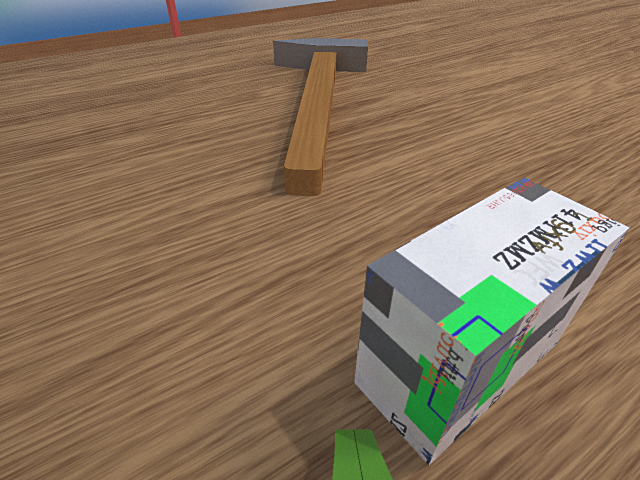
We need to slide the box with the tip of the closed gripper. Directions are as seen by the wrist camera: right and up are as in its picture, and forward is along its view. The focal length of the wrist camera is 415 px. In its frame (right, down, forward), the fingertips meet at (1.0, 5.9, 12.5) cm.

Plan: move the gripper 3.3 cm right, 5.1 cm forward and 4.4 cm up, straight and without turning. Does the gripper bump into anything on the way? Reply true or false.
true
